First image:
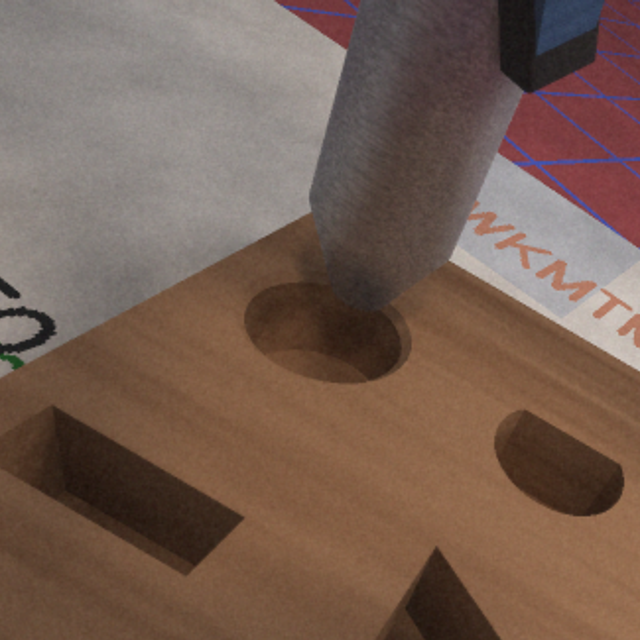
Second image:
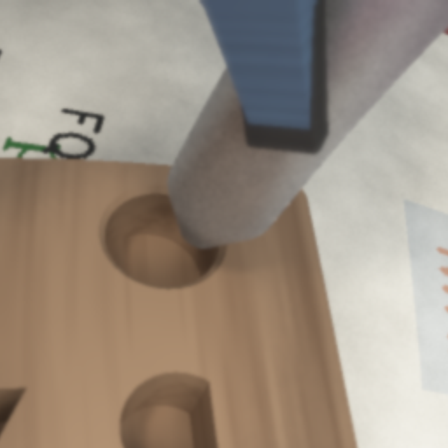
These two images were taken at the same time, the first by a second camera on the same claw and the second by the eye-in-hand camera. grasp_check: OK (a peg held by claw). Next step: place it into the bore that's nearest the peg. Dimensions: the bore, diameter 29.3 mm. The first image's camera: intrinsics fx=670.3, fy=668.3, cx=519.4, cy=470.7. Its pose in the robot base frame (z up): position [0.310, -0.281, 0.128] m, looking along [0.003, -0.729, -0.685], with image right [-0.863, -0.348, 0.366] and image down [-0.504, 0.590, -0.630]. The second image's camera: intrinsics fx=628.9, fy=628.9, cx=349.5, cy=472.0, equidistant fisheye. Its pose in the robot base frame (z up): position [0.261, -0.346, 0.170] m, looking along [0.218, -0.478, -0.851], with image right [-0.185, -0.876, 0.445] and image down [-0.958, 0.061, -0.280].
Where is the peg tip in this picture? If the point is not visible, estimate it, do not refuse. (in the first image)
(358, 294)

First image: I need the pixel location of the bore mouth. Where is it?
(327, 323)

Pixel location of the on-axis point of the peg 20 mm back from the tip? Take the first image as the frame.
(391, 201)

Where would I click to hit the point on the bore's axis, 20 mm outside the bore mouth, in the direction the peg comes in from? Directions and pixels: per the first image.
(347, 231)

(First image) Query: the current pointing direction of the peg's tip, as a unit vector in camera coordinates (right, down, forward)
[-0.44, 0.65, 0.62]

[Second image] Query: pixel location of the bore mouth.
(164, 233)

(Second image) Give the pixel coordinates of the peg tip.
(199, 230)

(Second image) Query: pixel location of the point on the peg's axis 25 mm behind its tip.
(239, 168)

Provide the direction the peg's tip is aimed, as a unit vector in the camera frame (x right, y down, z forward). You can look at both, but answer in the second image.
[-0.52, 0.24, 0.82]

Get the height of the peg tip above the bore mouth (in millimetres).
4

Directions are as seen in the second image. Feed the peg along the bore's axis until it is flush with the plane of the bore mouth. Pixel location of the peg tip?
(195, 239)

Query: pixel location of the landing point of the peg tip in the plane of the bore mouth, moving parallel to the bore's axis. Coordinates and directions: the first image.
(355, 308)

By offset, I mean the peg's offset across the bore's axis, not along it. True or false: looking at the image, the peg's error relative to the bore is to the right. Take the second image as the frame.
True

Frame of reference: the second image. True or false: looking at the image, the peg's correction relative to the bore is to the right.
False

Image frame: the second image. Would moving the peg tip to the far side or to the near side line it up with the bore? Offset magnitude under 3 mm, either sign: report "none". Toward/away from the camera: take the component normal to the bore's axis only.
none

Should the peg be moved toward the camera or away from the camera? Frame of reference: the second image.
toward the camera

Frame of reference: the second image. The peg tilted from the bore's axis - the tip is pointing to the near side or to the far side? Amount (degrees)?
1° to the far side

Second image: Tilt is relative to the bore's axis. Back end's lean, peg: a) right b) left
a

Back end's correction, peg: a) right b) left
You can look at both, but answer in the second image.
b

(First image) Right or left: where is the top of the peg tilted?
right

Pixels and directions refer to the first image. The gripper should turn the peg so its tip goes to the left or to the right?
So the tip goes to the right.

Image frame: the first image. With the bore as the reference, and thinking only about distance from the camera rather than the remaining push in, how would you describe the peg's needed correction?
Closer to the camera
